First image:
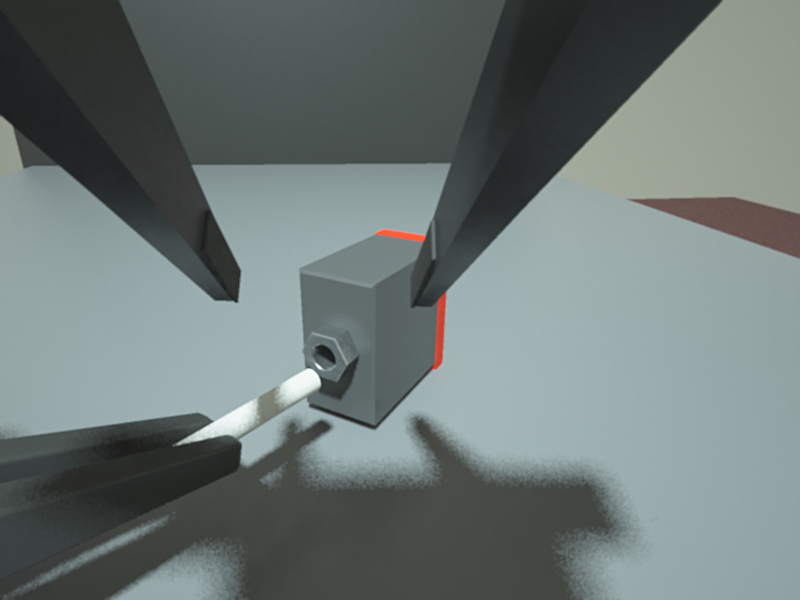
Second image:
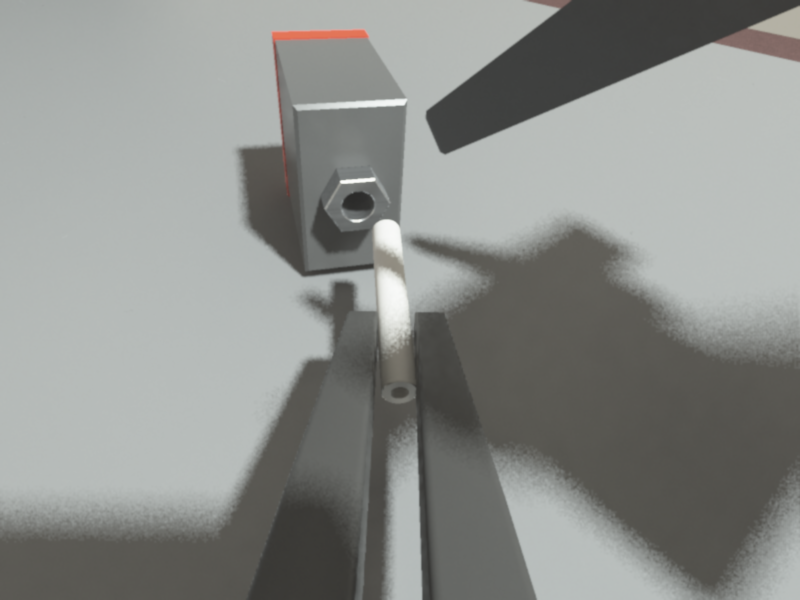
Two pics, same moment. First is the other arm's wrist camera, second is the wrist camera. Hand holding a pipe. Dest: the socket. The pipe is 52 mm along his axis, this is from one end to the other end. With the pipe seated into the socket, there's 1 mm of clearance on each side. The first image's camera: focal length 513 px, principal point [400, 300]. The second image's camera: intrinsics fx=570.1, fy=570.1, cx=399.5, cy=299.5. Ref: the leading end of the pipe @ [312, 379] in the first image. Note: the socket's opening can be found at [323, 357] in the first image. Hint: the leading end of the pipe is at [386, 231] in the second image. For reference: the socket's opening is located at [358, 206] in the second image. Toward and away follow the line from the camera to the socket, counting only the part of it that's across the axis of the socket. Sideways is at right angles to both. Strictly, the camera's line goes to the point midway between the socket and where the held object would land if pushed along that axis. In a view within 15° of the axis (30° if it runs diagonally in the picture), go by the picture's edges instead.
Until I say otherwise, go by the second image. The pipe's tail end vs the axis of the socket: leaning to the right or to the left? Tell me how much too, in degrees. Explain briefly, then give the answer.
Tip at [386, 231]
50 mm back along its center line: [398, 384]
If it were straight, that would be at [443, 373]
The difference has a component of 45.6 px to the left
At about 5.09 px/mm, that's 45.6 / 5.09 = 9.0 mm
Its tail end leans asin(9.0 / 50) = 10° that way, so its tip points to the right
Final answer: Left, 10°

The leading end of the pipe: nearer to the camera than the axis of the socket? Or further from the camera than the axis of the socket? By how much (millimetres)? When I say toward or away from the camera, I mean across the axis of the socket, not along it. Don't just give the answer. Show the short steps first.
The second image: tip at [386, 231], socket at [358, 206]
The first image: tip at [312, 379], socket at [323, 357]
Let g be the gap along the axis, d the offset away from the second image's camera, and s the offset to the right in the second image
s ≈ 4.6 mm
In the second image it looks 8.3 mm out along the axis: 0.55 g + 0.83 d - 0.02 s = 8.3
In the first image it looks 3.4 mm across the axis (down is positive): 0.91 d + 0.41 s = 3.4
Solving: g = 12.7 mm, d = 1.7 mm
Final answer: Further, 1.7 mm

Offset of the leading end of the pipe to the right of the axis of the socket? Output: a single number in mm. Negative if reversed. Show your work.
Tip at [386, 231], socket at [358, 206]
Gap along the axis ≈ 12.7 mm
Pushed straight in, it lands at [375, 205]
Its miss has a component of 16.6 px to the right
Scale that way ≈ 3.64 px/mm
Offset = 16.6 / 3.64 = 4.6 mm
Final answer: 4.6
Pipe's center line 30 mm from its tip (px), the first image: [227, 430]
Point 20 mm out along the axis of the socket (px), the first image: [283, 386]
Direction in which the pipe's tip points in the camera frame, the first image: [0.62, -0.33, 0.72]
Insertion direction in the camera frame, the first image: [0.47, -0.33, 0.82]
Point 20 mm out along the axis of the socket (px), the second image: [373, 249]
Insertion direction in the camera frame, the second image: [-0.24, -0.65, 0.72]
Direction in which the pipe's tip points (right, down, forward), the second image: [-0.07, -0.69, 0.72]
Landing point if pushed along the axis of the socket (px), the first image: [336, 361]
